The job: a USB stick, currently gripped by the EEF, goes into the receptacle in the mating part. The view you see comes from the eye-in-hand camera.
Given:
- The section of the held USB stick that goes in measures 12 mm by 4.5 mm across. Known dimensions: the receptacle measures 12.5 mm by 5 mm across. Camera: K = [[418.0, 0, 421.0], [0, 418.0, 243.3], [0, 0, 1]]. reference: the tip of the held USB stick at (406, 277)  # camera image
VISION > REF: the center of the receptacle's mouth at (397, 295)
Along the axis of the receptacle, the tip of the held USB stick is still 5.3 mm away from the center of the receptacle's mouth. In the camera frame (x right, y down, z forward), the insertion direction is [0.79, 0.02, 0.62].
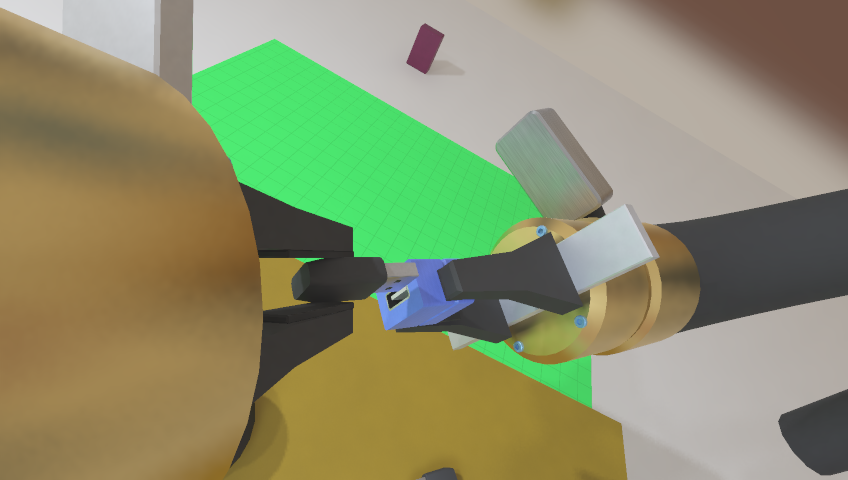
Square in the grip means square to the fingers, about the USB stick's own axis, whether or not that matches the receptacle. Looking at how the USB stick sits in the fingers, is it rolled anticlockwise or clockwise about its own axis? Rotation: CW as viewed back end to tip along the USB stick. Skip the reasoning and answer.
anticlockwise
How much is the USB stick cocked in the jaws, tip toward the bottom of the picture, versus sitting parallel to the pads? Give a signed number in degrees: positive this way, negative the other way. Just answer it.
0
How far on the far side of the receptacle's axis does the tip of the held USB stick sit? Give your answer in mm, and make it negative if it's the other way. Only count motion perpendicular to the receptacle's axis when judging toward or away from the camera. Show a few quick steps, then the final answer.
Tip at (406, 277), receptacle at (397, 295)
Gap along the axis ≈ 5.3 mm
Pushed straight in, it lands at (420, 276)
Its miss has a component of 24.3 px nearer to the camera
Scale that way ≈ 1.82 px/mm
Offset = 24.3 / 1.82 = 13.4 mm
Final answer: -13.4
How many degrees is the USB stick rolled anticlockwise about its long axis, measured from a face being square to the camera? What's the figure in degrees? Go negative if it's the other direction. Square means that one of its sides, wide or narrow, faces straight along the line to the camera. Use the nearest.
23
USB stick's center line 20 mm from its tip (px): (348, 279)
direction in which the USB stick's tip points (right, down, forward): [0.79, 0.02, 0.62]
